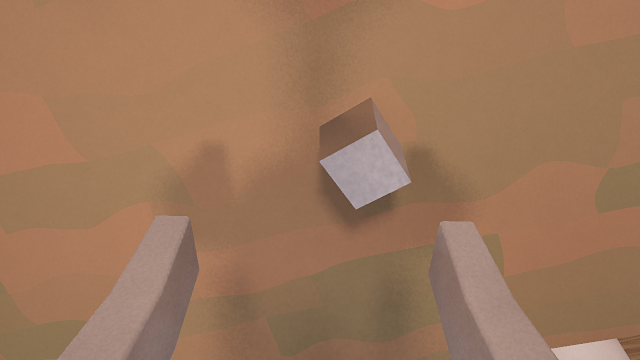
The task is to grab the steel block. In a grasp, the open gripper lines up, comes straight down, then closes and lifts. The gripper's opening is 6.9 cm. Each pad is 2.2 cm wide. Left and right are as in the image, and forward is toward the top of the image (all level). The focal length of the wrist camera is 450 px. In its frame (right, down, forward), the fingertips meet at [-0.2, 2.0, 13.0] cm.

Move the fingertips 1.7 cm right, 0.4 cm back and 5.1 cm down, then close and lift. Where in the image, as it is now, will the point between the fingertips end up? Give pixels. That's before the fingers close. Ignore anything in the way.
[361, 163]

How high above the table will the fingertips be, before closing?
2.0 cm

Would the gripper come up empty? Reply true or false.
false
